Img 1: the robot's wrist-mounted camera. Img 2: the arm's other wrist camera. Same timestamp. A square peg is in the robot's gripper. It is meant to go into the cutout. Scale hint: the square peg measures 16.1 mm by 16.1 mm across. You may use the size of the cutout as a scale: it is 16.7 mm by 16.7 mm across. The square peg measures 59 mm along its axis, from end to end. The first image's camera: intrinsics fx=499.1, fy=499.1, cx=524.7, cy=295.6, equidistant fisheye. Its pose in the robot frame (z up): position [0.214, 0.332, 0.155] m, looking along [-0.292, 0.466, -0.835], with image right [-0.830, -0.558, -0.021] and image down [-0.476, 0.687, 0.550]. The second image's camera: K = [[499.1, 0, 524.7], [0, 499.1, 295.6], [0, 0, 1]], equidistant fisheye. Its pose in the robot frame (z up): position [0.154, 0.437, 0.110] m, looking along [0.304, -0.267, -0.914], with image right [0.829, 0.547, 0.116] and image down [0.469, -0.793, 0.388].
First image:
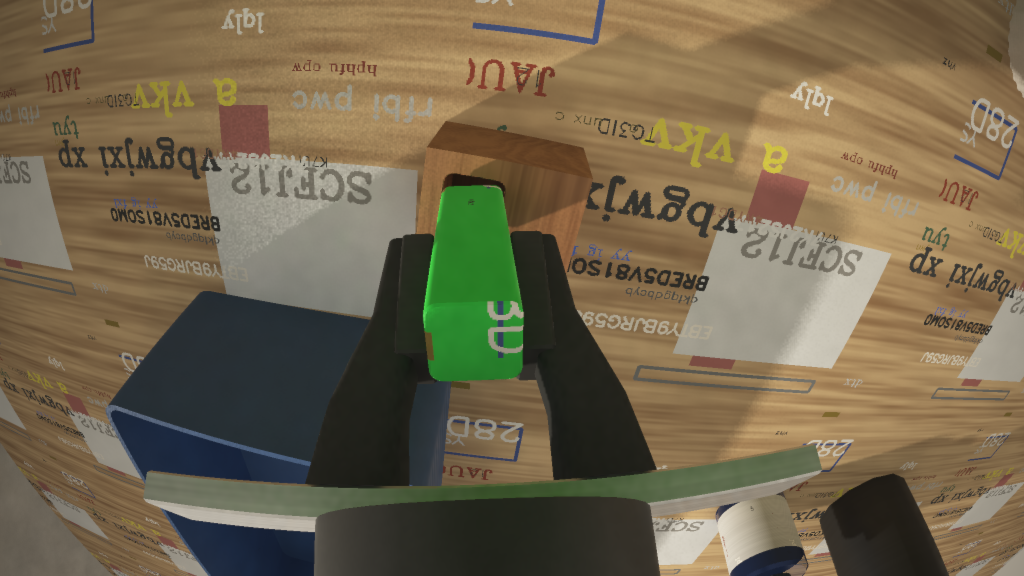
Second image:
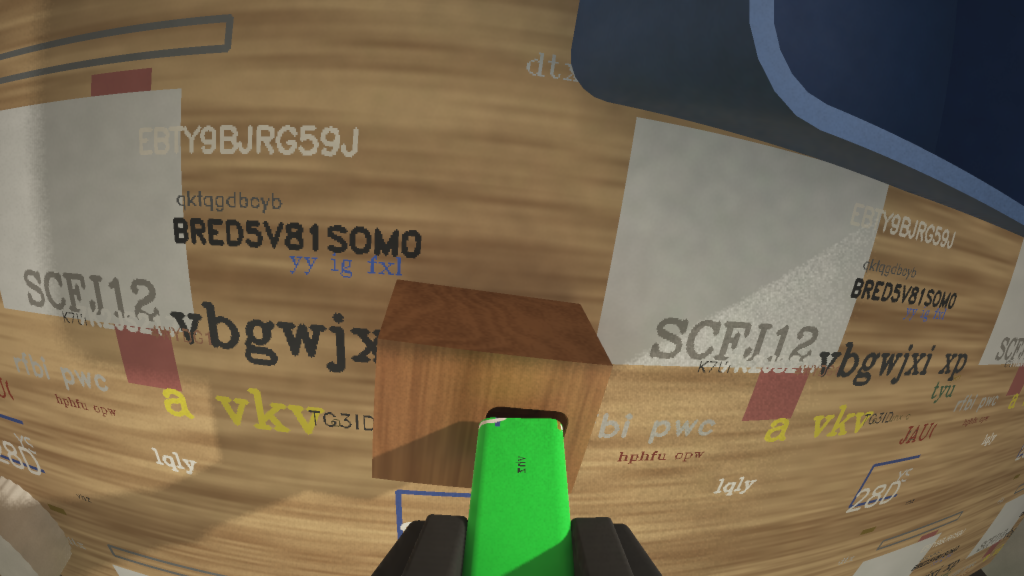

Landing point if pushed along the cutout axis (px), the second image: (518, 438)
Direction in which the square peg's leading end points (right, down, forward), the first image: [-0.10, -0.51, 0.85]
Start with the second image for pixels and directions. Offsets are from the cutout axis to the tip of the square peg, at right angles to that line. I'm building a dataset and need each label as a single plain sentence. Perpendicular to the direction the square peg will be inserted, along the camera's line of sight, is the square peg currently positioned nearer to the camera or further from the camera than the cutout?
It is positioned nearer to the camera.
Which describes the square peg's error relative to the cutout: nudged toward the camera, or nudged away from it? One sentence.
It's nudged toward the camera.
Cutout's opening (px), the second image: (521, 442)
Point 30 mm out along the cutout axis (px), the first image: (455, 258)
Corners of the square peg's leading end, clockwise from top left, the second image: (480, 417), (560, 418), (556, 474), (483, 472)
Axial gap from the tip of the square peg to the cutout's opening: 2.9 mm
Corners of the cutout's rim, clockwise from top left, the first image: (445, 172), (506, 183), (496, 237), (437, 227)
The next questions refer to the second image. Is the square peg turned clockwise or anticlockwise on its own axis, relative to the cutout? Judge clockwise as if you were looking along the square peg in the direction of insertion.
Anticlockwise
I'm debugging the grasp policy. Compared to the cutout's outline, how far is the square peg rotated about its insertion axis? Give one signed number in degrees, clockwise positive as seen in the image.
-10°
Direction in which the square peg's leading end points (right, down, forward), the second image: [0.00, -0.43, 0.90]
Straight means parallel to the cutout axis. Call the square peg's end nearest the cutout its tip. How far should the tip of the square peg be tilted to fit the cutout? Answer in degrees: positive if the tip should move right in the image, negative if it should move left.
-7°
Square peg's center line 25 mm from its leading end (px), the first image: (472, 254)
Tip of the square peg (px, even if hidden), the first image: (472, 213)
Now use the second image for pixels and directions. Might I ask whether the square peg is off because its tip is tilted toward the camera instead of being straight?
Yes
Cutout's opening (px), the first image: (471, 205)
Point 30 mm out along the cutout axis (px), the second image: (542, 557)
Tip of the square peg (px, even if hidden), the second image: (520, 447)
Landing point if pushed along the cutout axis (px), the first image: (473, 209)
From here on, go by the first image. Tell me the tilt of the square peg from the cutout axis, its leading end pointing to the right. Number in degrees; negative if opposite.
-6
